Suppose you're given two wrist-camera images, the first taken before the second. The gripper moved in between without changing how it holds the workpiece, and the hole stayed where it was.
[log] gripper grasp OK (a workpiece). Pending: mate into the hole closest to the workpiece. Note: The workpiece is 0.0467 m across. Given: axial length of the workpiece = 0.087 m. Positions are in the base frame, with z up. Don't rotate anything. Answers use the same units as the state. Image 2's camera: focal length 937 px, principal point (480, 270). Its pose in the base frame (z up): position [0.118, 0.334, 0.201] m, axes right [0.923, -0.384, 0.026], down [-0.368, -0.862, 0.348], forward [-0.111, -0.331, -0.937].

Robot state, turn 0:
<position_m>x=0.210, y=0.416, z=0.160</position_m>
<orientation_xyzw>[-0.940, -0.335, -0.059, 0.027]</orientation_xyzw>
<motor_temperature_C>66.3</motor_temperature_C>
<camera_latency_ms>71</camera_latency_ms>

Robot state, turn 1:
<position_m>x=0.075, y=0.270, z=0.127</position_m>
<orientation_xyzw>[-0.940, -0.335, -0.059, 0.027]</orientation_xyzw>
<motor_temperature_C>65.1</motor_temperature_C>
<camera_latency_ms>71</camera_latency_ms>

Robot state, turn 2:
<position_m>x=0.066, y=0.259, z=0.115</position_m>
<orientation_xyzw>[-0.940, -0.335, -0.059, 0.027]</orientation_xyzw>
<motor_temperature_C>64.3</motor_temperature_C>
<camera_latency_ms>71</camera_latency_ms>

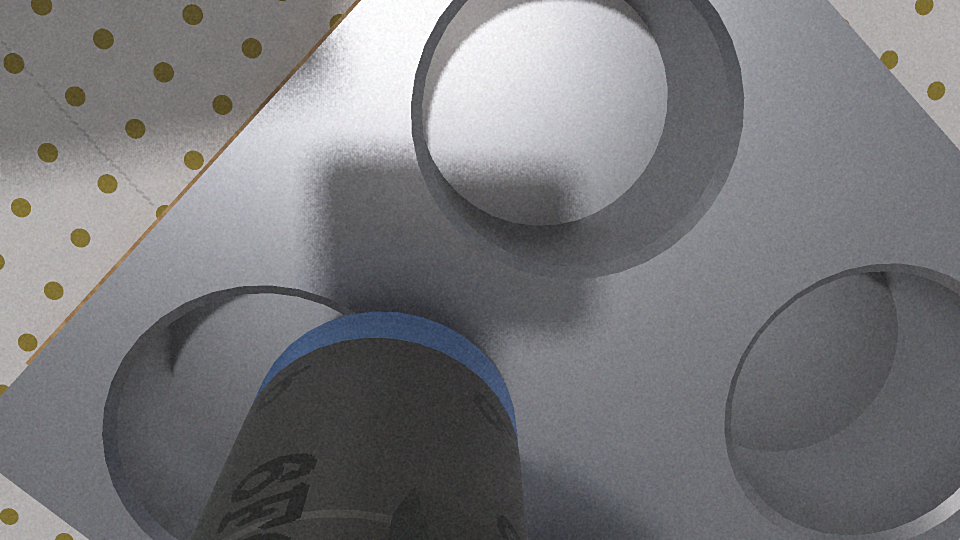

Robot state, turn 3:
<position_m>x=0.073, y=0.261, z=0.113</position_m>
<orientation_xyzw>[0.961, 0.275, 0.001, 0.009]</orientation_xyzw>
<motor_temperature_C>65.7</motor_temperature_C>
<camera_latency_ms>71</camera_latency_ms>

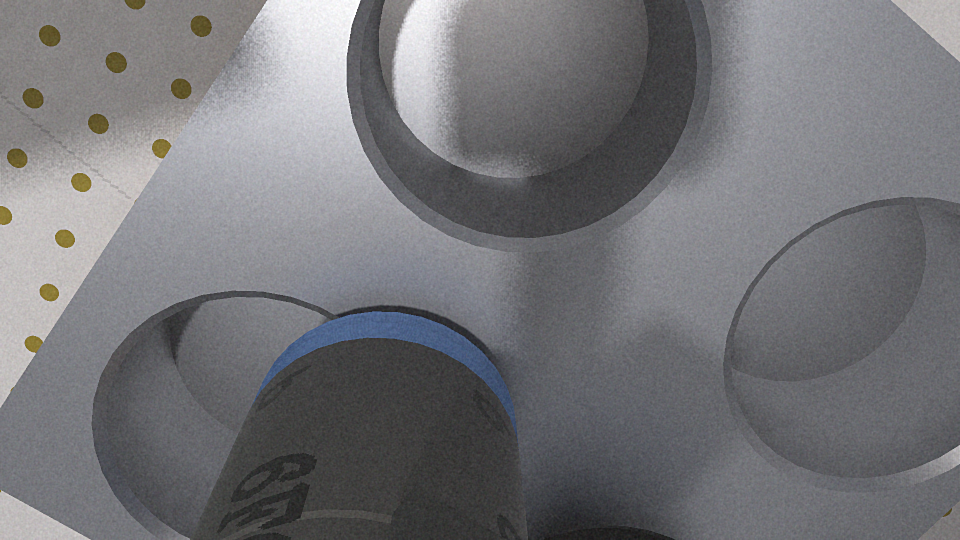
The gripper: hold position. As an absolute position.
x=0.073, y=0.261, z=0.113
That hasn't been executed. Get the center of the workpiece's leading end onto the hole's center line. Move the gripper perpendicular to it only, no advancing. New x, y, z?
x=0.048, y=0.266, z=0.113
